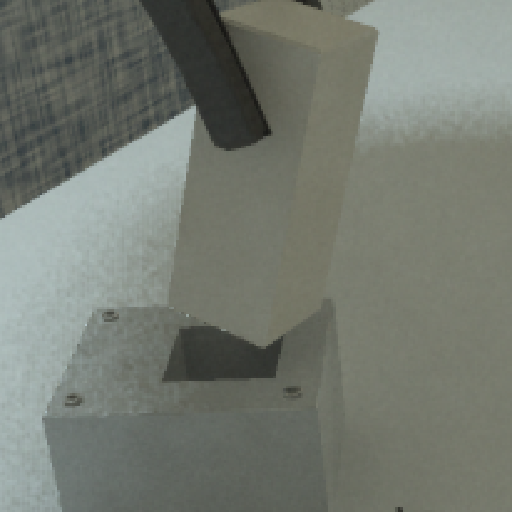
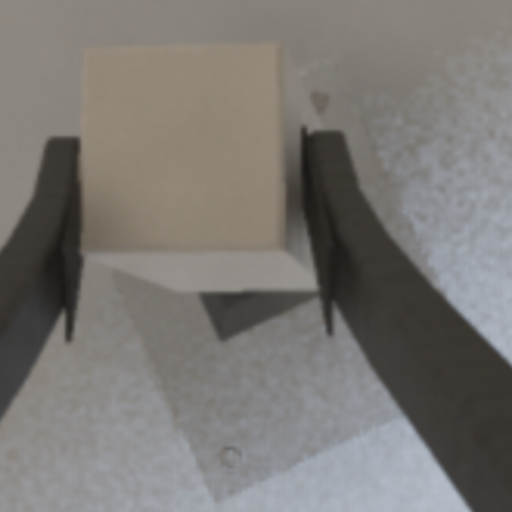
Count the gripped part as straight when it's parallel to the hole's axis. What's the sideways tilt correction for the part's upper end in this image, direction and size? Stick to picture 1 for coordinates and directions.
Left, 15°

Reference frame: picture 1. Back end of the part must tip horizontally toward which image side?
Left

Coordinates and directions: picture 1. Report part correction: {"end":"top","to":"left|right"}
{"end":"top","to":"left"}

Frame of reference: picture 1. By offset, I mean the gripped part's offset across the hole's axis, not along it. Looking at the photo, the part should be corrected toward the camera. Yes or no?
No

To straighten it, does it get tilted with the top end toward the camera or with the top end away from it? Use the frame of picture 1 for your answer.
Top away

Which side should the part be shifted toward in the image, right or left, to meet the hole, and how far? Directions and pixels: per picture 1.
Left, 5.3 mm

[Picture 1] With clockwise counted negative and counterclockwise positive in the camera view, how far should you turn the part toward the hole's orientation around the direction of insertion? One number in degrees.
+24°

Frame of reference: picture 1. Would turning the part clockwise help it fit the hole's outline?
No.
